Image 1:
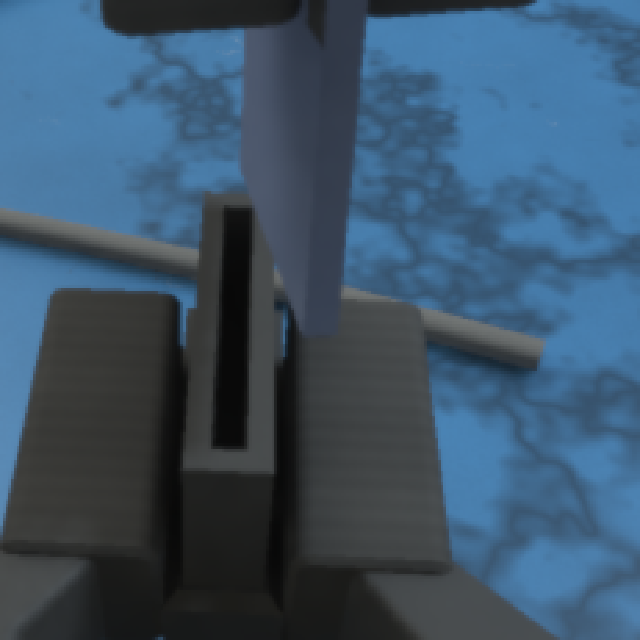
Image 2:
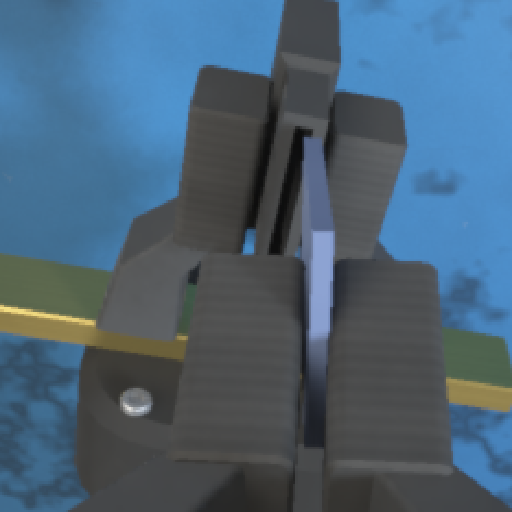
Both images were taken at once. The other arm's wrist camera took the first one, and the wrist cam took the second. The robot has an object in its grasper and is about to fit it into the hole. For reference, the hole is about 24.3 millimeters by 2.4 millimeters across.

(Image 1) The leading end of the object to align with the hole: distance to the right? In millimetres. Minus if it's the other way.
-3.0

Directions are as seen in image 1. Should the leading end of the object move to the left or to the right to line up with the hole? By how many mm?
left, 3.0 mm

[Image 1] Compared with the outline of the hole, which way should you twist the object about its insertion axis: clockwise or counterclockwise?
Twist it clockwise.

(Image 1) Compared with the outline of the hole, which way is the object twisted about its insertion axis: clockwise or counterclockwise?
It's twisted counterclockwise.

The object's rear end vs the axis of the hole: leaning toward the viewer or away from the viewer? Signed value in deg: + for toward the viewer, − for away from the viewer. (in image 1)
-13.3

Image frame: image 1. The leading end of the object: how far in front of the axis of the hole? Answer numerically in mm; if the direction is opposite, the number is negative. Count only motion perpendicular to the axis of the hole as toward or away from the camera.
-1.3

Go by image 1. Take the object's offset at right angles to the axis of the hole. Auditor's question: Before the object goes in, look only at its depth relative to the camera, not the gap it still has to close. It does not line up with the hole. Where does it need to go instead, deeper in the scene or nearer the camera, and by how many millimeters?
Nearer the camera, 1.3 mm

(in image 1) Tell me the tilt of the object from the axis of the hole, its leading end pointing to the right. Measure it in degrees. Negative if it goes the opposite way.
0.8

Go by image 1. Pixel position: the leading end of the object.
(281, 242)

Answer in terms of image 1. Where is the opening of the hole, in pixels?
(234, 314)

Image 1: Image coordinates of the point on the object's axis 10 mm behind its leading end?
(289, 104)

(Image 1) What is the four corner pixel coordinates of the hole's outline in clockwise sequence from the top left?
(223, 205), (254, 206), (247, 450), (209, 448)

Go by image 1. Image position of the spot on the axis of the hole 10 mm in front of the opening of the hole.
(238, 206)

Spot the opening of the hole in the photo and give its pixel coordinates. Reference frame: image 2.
(286, 205)

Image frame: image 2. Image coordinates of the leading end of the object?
(309, 226)

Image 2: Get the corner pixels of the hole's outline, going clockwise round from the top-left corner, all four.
(295, 125), (313, 129), (279, 275), (263, 272)

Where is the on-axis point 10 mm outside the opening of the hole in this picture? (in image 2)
(284, 247)

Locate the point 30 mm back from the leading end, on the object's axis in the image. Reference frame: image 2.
(317, 337)

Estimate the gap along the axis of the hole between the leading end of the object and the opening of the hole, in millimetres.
6.0 mm

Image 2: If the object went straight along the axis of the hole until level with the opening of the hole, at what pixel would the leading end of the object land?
(310, 202)

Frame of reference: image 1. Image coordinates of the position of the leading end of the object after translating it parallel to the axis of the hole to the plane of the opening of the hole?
(276, 304)

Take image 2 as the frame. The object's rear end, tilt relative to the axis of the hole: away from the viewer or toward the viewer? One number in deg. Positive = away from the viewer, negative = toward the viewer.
-13.2

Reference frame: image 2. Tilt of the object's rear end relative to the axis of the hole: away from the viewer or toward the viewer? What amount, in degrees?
toward, 13.2 degrees
